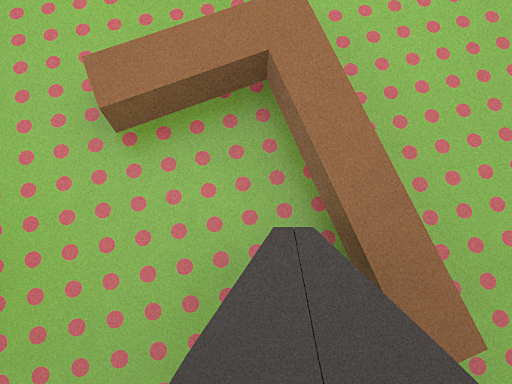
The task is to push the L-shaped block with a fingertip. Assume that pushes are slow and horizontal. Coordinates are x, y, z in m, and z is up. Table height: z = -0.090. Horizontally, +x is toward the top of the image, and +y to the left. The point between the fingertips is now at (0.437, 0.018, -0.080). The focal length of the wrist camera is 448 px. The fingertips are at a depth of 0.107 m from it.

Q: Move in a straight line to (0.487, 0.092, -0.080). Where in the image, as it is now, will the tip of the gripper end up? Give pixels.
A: (11, 68)

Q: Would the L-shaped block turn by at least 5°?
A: No.
